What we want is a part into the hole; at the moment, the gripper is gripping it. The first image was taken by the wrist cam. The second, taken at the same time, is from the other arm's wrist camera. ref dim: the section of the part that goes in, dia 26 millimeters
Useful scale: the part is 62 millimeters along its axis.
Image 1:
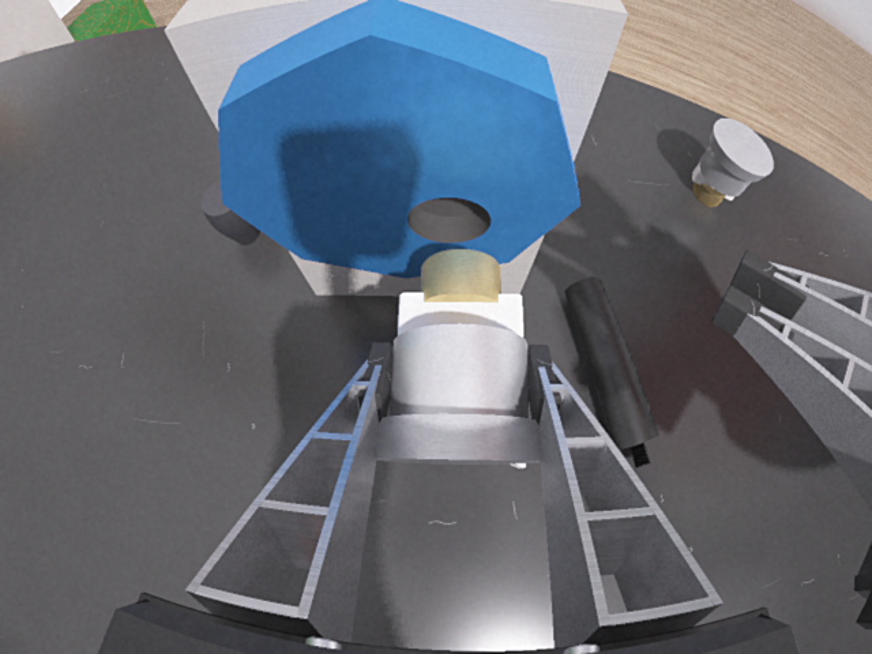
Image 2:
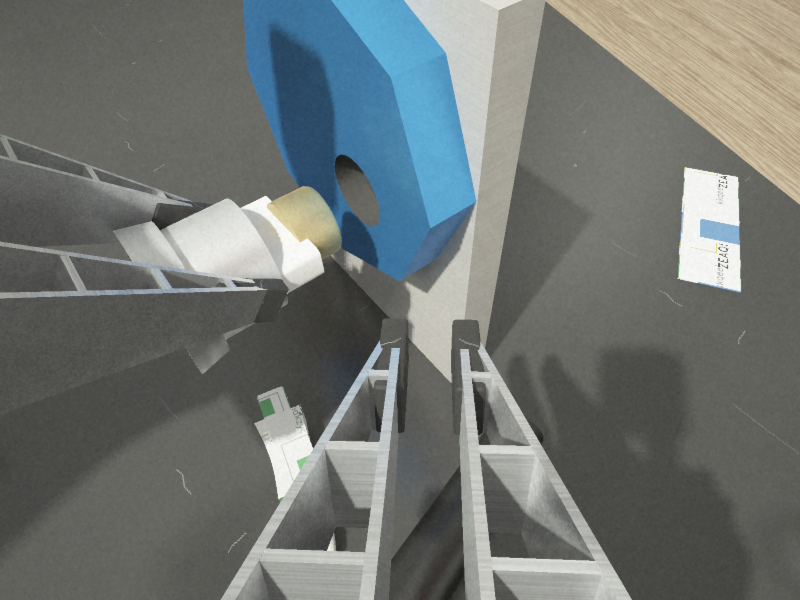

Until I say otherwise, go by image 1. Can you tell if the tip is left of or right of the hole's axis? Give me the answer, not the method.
right
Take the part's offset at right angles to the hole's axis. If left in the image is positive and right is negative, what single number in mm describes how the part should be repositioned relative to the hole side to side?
+4.2 mm
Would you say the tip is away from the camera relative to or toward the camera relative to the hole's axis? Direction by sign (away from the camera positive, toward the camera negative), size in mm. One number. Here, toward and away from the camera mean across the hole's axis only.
-0.1
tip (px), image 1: [461, 267]
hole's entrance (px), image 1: [449, 221]
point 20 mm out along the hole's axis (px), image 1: [448, 273]
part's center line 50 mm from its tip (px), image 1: [459, 421]
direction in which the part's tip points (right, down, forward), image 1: [0.03, -0.94, 0.33]
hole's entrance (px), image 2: [356, 191]
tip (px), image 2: [322, 218]
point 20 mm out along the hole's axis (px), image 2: [311, 215]
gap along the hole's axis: 17.9 mm
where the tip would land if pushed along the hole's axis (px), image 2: [363, 196]
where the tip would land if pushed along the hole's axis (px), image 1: [461, 221]
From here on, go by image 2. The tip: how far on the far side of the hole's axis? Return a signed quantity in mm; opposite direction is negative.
-3.1
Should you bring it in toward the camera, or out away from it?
Out away from it
